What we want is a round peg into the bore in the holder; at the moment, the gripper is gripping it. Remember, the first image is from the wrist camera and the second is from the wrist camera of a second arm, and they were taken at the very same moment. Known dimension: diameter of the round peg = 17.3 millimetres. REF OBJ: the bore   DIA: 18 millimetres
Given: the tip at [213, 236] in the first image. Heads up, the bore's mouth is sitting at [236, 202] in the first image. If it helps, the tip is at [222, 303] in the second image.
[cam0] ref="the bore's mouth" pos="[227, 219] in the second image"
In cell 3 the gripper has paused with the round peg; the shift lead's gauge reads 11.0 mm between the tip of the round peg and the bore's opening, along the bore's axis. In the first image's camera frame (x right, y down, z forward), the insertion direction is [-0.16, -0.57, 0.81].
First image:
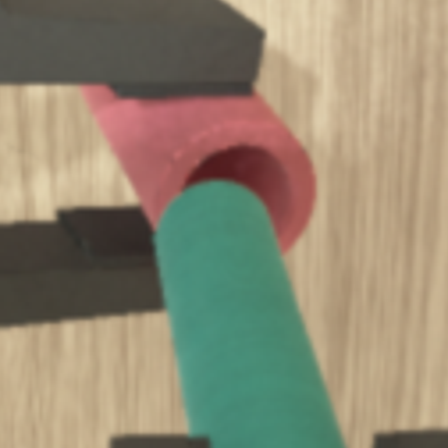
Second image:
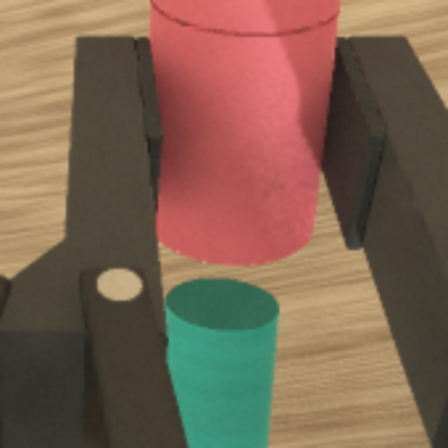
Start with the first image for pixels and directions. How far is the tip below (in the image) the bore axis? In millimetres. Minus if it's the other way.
0.3
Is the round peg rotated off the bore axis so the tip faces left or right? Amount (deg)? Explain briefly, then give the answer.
Tip at [213, 236]
50 mm back along its center line: [257, 411]
If it were straight, that would be at [318, 408]
The difference has a component of 59.9 px left
At about 7.99 px/mm, that's 59.9 / 7.99 = 7.5 mm
Its rear end leans asin(7.5 / 50) = 9° that way, so its tip points right
Answer: right, 9°
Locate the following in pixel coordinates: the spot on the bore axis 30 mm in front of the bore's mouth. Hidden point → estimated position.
[294, 288]
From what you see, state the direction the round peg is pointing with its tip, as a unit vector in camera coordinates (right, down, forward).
[-0.01, -0.58, 0.82]
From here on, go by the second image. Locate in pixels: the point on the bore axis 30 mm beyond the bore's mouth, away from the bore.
[215, 373]
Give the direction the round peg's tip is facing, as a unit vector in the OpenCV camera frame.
[0.01, -0.95, -0.30]
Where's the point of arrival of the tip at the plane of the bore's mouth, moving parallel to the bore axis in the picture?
[226, 242]
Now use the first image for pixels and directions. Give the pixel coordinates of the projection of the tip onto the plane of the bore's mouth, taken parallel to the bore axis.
[195, 207]
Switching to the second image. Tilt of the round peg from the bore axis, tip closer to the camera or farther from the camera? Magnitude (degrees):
farther, 9°
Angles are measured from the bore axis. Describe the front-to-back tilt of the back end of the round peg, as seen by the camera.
Leaning toward the camera
